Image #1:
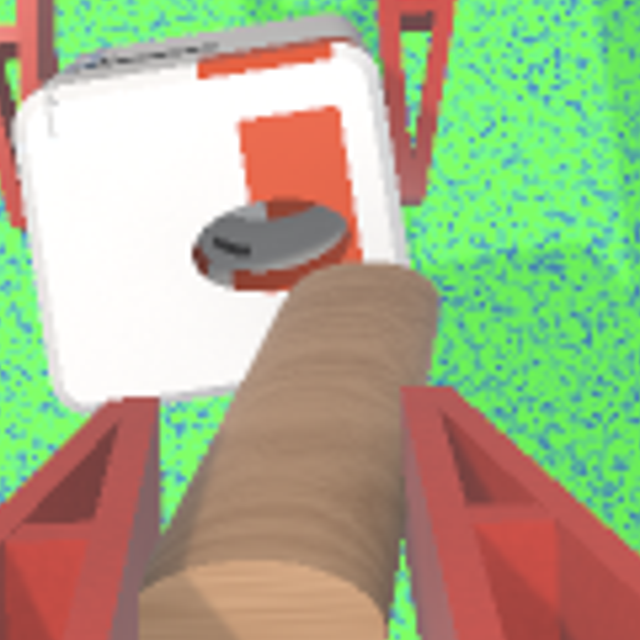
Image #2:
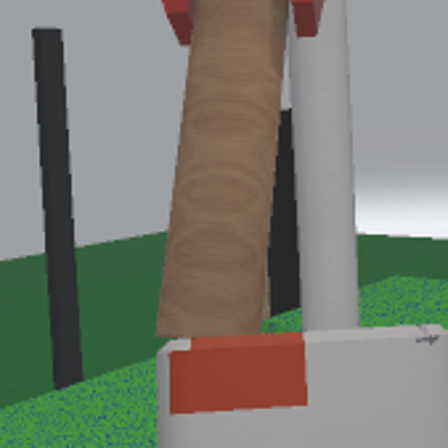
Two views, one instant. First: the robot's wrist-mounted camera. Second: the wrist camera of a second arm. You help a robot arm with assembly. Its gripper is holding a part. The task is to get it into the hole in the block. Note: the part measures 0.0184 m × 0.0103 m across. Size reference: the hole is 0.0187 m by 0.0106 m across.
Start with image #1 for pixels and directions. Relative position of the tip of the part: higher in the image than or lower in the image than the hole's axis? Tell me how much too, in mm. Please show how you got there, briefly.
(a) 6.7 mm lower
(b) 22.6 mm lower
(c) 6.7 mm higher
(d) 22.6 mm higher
Leading end at [361, 305], hole at [271, 245]
Gap along the axis ≈ 1.4 mm
Pushed straight in, it lands at [361, 302]
Its miss has a component of 57.6 px down in the image
Scale that way ≈ 8.58 px/mm
Offset = 57.6 / 8.58 = 6.7 mm
So: a

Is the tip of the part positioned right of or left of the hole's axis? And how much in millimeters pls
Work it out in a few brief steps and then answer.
Leading end at [361, 305], hole at [271, 245]
Gap along the axis ≈ 1.4 mm
Pushed straight in, it lands at [361, 302]
Its miss has a component of 89.7 px right
Scale that way ≈ 8.58 px/mm
Offset = 89.7 / 8.58 = 10.5 mm
So: right, 10.5 mm

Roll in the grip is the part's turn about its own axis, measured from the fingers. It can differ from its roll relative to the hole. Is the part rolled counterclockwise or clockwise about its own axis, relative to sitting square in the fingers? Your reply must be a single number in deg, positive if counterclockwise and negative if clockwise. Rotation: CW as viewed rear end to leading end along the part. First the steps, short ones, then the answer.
Across its leading end, its midline runs from [284, 310] to [439, 300]
Square in the fingers, that would run from [284, 305] to [440, 305]
So it's rolled about 4° counterclockwise
So: 4

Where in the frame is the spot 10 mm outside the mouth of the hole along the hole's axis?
[270, 264]

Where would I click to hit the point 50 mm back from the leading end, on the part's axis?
[310, 456]

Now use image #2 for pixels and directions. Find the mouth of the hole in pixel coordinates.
[261, 341]

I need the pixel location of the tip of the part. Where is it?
[207, 339]

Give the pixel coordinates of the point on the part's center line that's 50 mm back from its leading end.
[235, 75]

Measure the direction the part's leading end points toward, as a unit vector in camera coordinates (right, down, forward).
[-0.07, 0.96, -0.26]

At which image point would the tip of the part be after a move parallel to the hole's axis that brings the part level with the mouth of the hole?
[207, 347]

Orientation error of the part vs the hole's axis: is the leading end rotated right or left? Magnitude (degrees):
left, 8°

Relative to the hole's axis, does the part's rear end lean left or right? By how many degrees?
right, 8°
